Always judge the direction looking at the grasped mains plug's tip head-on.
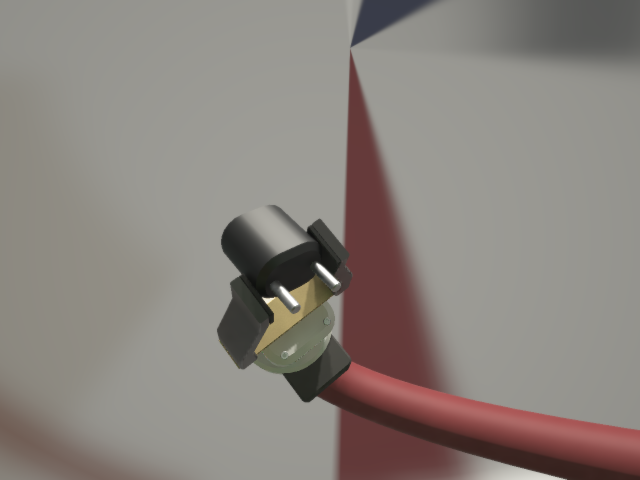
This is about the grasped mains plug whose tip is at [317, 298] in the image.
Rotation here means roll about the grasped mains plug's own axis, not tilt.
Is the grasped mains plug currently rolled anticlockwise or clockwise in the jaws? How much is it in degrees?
Clockwise, 17°

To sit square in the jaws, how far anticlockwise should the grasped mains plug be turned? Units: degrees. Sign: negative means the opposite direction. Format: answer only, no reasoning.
17
